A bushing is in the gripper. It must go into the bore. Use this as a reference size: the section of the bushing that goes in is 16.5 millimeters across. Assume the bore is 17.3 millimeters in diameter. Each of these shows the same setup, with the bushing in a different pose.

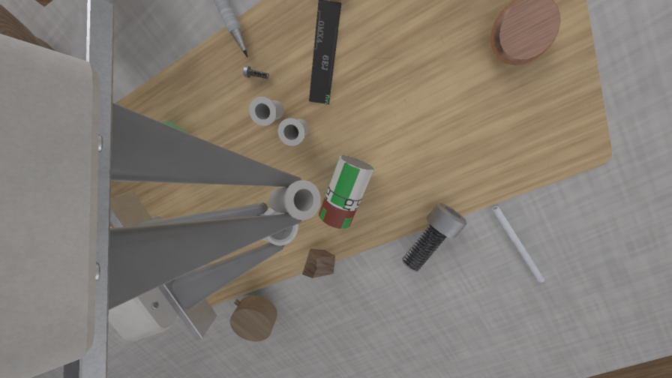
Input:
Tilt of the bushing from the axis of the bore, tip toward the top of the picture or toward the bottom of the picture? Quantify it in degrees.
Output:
down, 1 degree
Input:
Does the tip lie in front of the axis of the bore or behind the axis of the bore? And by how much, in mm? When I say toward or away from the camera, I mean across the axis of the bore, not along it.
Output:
in front, 4.3 mm
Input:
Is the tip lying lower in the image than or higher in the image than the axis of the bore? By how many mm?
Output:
higher, 17.5 mm
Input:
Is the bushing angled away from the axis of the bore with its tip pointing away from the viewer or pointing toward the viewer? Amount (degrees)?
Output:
toward, 1 degree
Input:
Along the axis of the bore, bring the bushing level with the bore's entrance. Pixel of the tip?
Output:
(280, 200)
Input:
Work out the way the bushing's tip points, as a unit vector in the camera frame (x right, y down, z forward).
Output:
[-0.59, 0.04, 0.81]

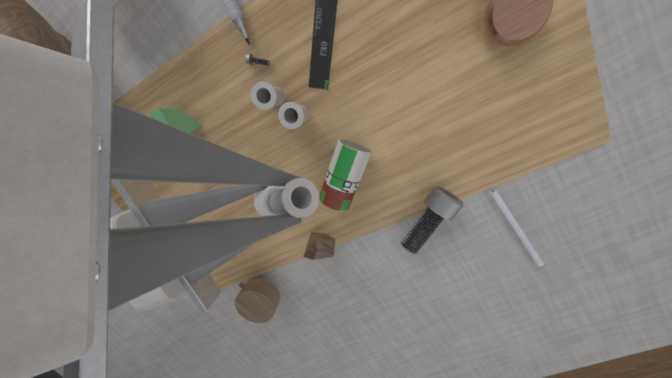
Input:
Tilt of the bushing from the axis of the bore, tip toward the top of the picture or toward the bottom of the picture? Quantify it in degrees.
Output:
down, 6 degrees
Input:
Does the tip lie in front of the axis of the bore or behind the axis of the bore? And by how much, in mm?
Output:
in front, 2.5 mm
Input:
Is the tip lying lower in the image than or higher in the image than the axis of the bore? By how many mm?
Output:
higher, 0.3 mm
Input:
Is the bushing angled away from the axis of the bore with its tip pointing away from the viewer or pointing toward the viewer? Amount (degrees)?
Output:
away, 1 degree
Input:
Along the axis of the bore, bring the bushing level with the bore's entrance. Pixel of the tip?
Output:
(277, 201)
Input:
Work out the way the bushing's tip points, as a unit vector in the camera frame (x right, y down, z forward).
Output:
[-0.54, 0.12, 0.84]

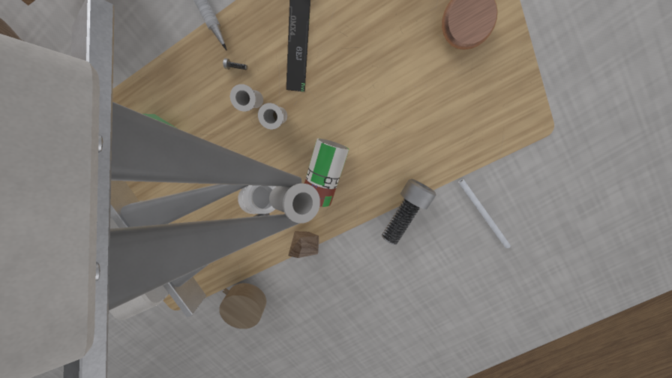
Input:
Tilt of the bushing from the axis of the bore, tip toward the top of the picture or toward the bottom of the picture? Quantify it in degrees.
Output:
up, 8 degrees
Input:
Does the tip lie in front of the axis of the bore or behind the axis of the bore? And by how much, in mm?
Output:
behind, 2.5 mm
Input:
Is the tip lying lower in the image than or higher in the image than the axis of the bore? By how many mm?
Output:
lower, 2.3 mm
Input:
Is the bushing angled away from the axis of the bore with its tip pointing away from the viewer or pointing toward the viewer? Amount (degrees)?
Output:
away, 5 degrees
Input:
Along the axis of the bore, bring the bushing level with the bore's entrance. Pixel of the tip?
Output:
(268, 199)
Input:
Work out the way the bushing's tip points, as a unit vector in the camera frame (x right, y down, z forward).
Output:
[-0.56, -0.07, 0.82]

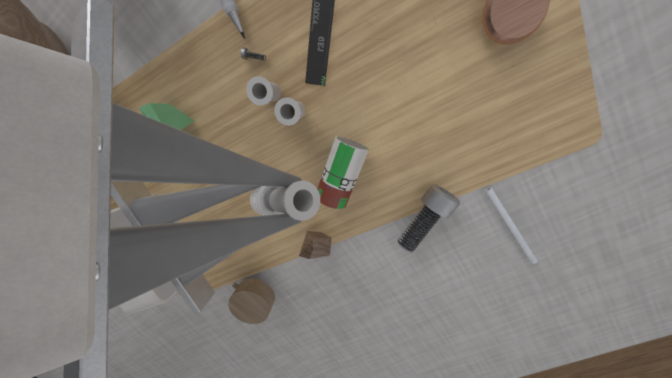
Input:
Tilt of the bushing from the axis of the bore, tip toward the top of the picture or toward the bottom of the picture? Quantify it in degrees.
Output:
0 degrees
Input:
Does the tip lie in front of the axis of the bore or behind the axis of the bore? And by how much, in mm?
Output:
0.0 mm
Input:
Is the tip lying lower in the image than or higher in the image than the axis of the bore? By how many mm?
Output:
0.0 mm
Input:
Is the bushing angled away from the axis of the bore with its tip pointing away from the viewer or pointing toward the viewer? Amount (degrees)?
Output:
0 degrees
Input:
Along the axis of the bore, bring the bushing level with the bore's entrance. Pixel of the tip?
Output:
(277, 199)
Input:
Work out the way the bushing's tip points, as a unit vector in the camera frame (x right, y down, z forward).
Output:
[-0.58, 0.02, 0.82]

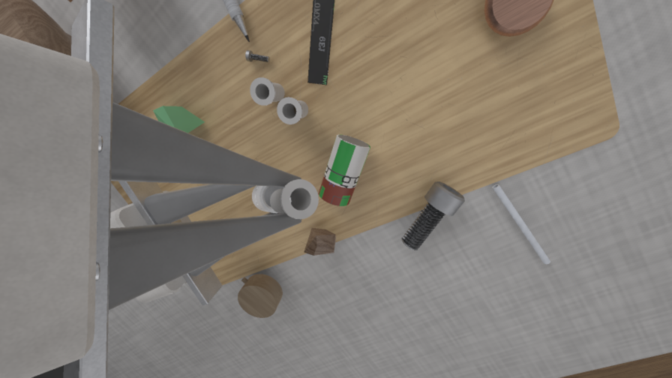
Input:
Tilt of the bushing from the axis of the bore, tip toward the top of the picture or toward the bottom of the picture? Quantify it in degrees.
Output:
down, 3 degrees
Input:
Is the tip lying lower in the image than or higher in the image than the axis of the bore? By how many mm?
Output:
lower, 3.3 mm
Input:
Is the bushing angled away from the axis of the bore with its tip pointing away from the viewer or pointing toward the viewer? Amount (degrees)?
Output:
0 degrees
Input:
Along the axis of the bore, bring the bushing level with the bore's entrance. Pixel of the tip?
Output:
(276, 200)
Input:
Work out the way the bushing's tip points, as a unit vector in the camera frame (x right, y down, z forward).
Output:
[-0.51, 0.08, 0.85]

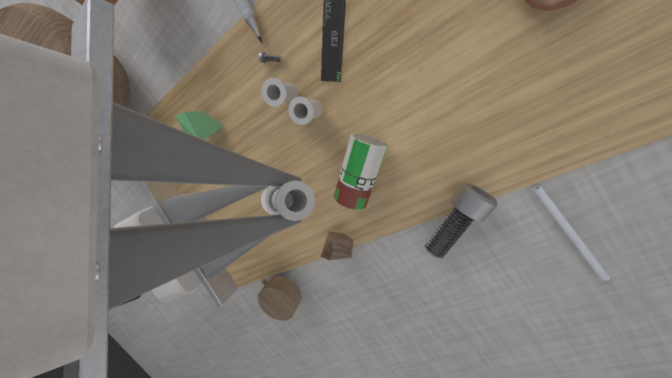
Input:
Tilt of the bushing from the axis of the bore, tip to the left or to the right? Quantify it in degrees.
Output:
0 degrees
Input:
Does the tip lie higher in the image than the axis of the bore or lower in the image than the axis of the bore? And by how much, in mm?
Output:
0.0 mm
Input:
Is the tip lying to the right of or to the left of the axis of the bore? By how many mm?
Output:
right, 0.1 mm
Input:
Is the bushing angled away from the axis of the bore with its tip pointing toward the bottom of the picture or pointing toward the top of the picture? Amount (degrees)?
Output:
0 degrees
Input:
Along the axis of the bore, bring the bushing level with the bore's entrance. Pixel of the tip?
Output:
(283, 199)
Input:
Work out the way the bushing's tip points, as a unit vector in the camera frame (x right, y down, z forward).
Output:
[-0.40, 0.03, 0.92]

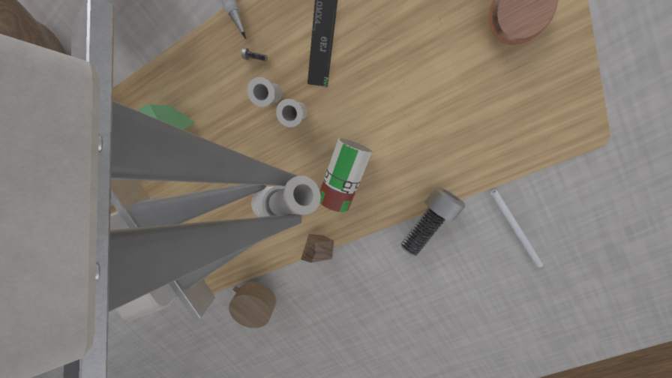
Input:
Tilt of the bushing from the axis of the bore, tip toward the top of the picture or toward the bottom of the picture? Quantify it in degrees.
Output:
down, 11 degrees
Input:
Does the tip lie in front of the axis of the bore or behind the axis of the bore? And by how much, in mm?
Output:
behind, 0.2 mm
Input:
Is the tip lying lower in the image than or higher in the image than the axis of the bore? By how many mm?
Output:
higher, 0.1 mm
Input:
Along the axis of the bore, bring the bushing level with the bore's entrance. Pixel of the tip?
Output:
(280, 203)
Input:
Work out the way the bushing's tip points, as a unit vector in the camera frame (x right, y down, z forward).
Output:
[-0.58, 0.21, 0.79]

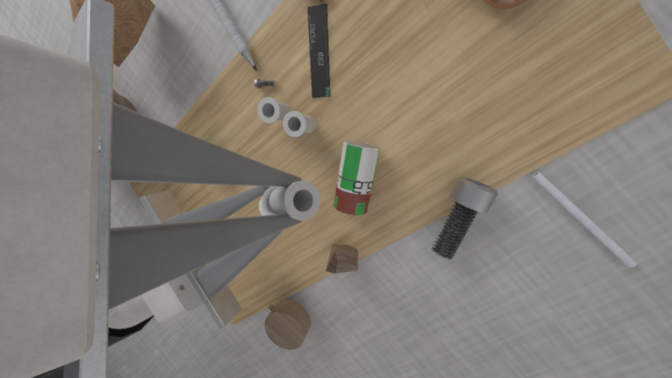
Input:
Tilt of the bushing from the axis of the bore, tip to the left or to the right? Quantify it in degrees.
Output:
left, 14 degrees
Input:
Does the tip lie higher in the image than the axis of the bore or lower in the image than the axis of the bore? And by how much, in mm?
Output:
higher, 0.3 mm
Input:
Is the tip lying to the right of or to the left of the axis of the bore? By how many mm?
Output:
0.0 mm
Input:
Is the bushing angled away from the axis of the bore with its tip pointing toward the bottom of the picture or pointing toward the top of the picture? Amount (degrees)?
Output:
up, 9 degrees
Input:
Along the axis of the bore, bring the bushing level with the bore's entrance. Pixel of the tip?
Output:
(279, 201)
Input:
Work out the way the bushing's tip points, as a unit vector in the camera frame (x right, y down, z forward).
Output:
[-0.58, 0.02, 0.82]
